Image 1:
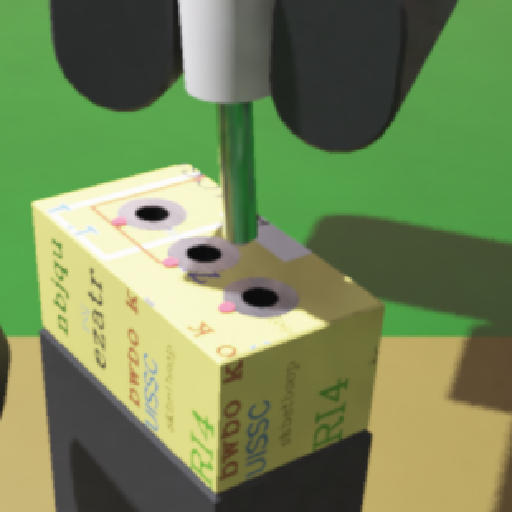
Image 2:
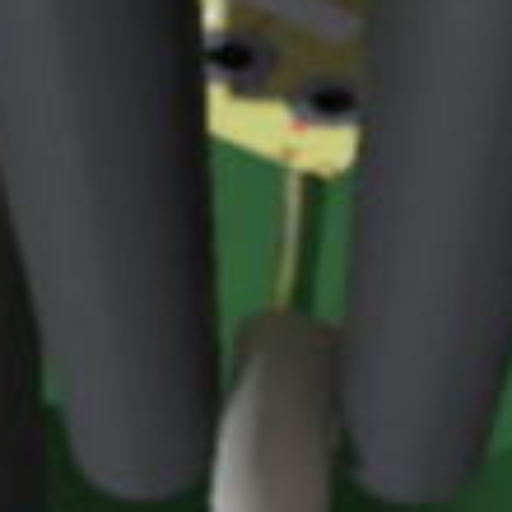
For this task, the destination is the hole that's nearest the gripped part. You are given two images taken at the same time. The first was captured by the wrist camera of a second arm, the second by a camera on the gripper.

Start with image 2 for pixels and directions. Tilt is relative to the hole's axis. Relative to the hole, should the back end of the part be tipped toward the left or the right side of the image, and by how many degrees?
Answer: Toward the right side, 5.2 degrees
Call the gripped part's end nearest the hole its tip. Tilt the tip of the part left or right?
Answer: Left
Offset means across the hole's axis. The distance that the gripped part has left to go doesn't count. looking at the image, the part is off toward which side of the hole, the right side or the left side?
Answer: the left side
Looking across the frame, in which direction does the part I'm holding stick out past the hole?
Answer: To the left.
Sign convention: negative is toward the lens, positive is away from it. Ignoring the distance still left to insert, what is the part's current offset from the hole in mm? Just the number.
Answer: 1.2
